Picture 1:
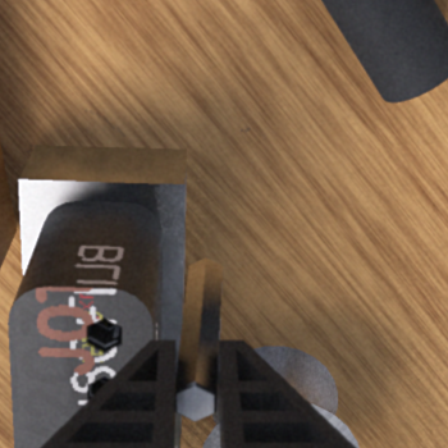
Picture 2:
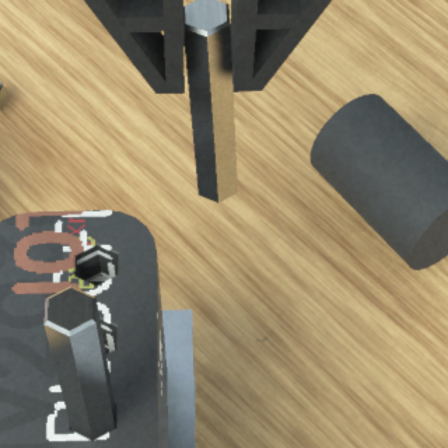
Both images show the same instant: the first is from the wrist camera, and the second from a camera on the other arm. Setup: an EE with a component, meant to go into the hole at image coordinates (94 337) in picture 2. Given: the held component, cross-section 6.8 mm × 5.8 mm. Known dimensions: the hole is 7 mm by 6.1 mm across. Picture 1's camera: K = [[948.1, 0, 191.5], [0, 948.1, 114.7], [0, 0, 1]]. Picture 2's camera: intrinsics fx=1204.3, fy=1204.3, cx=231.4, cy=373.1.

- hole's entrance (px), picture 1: x=104, y=393
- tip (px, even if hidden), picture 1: x=206, y=273
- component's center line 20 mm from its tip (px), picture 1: x=200, y=339
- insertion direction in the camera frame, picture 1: [0.02, -0.33, 0.94]
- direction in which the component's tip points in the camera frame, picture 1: [0.06, -0.35, 0.94]
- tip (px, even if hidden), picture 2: x=217, y=186
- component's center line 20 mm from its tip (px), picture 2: x=211, y=97
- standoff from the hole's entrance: 0.3 mm
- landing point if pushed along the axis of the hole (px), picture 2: x=217, y=187
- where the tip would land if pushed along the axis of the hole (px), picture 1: x=206, y=272
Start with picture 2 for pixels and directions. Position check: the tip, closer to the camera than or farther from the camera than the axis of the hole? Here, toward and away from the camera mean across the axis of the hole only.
farther
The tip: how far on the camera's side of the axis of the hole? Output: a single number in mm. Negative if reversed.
-24.1
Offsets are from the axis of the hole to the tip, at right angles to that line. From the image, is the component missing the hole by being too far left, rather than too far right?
No
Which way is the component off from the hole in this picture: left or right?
right
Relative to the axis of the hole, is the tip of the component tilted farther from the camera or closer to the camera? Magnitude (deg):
1° farther
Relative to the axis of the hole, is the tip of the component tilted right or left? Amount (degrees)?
2° right
